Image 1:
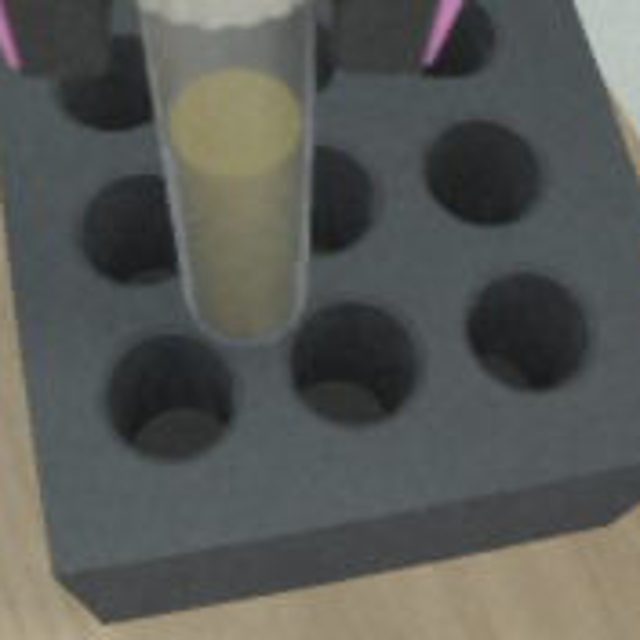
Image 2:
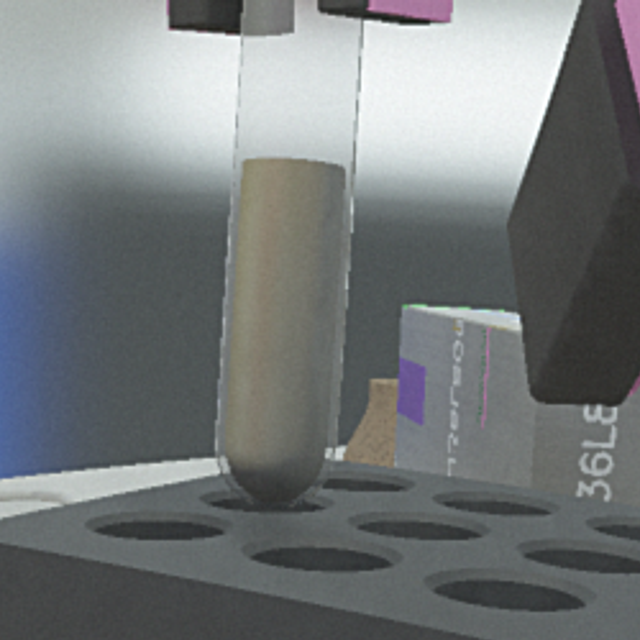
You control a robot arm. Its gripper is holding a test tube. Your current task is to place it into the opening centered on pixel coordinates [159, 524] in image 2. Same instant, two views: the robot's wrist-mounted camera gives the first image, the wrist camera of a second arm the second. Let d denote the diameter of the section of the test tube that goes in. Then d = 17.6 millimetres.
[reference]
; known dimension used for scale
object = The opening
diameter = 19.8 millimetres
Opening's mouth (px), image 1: (170, 393)
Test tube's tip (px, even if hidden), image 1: (247, 313)
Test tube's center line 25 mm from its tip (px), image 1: (242, 231)
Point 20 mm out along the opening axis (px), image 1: (161, 348)
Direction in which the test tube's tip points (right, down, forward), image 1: [0.04, 0.37, 0.93]
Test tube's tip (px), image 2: (271, 507)
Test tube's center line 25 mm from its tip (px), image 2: (282, 338)
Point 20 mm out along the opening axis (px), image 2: (162, 390)
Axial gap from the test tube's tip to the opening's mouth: 3 mm
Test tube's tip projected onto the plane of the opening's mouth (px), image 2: (270, 528)
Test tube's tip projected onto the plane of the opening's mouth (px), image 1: (247, 320)
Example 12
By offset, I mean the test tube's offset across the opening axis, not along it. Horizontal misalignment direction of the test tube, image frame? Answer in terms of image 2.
right
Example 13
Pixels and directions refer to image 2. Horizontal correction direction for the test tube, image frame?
left
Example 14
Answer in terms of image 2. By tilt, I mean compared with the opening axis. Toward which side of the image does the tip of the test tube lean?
Left
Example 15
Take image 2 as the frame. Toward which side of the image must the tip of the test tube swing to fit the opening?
Right
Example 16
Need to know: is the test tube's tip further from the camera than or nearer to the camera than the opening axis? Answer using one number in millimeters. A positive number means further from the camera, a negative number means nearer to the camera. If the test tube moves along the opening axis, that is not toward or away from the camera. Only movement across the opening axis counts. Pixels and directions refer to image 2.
0
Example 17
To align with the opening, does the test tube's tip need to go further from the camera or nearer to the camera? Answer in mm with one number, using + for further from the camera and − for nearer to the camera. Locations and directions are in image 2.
0
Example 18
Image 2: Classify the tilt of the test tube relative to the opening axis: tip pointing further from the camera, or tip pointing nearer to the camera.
Nearer
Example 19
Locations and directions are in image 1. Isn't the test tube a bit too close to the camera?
No
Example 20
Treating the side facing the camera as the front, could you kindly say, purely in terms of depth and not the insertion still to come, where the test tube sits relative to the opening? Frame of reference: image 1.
Behind it
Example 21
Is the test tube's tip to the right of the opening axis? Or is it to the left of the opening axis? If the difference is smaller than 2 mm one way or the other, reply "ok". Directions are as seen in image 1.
Right
